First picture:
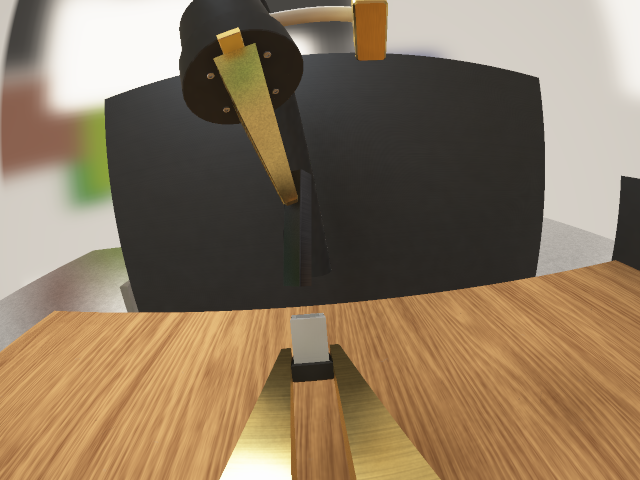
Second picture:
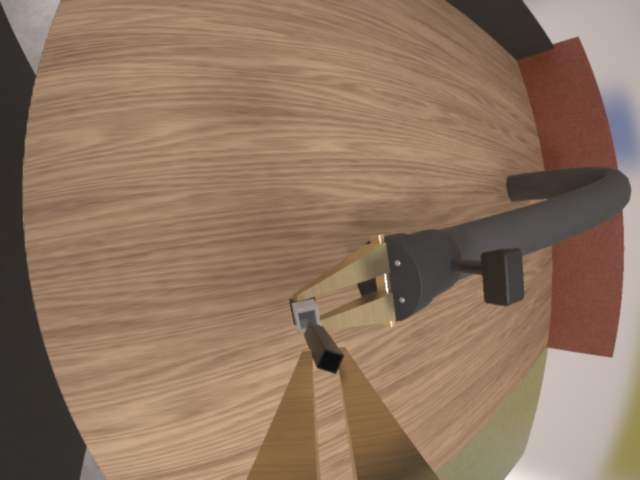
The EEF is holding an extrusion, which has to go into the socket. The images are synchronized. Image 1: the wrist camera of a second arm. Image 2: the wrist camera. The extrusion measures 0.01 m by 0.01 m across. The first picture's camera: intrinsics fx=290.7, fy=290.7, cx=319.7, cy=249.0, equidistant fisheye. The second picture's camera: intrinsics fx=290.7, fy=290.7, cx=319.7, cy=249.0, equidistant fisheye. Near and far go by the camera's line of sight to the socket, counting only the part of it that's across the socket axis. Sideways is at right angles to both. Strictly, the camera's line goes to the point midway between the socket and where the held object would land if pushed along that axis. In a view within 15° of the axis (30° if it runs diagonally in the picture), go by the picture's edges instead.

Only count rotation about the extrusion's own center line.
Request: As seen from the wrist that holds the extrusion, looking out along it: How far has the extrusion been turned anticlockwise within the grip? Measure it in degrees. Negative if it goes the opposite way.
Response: -28

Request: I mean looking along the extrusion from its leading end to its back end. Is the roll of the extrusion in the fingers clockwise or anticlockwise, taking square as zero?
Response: anticlockwise
